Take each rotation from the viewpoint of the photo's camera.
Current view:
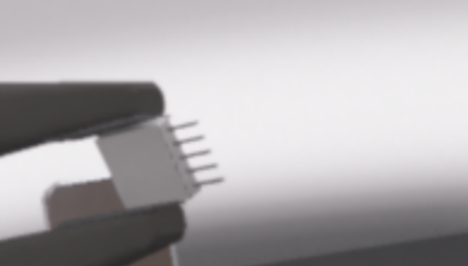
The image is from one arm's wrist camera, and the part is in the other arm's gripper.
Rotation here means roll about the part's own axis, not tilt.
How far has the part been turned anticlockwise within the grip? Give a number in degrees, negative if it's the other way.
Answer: 23
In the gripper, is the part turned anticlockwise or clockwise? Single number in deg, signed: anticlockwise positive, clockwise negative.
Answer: 23
